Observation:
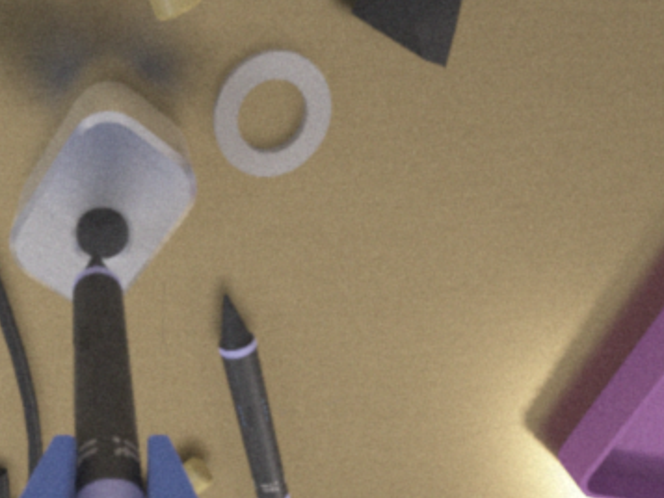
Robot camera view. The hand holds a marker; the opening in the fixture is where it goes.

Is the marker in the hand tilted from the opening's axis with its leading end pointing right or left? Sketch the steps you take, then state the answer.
Leading end at (95, 254)
50 mm back along its center line: (101, 366)
If it were straight, that would be at (91, 350)
The difference has a component of 10.5 px right
At about 4.59 px/mm, that's 10.5 / 4.59 = 2.3 mm
Its back end leans asin(2.3 / 50) = 3° that way, so its leading end points left
Answer: Left

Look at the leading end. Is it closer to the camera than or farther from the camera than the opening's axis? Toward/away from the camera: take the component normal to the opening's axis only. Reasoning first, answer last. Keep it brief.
Leading end at (95, 254), opening at (102, 235)
Gap along the axis ≈ 2.0 mm
Pushed straight in, it lands at (95, 251)
Its miss has a component of 16.2 px farther from the camera
Scale that way ≈ 3.56 px/mm
Offset = 16.2 / 3.56 = 4.6 mm
Answer: Farther

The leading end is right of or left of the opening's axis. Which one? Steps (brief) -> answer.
Leading end at (95, 254), opening at (102, 235)
Gap along the axis ≈ 2.0 mm
Pushed straight in, it lands at (95, 251)
Its miss has a component of 6.4 px left
Scale that way ≈ 3.72 px/mm
Offset = 6.4 / 3.72 = 1.7 mm
Answer: Left

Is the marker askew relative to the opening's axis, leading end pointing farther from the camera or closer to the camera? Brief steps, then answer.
Leading end at (95, 254)
50 mm back along its center line: (101, 366)
If it were straight, that would be at (91, 350)
The difference has a component of 15.7 px farther from the camera
At about 3.94 px/mm, that's 15.7 / 3.94 = 4.0 mm
Its back end leans asin(4.0 / 50) = 5° that way, so its leading end points closer to the camera
Answer: Closer
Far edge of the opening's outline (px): (101, 261)
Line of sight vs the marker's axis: 28°
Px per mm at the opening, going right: 3.7
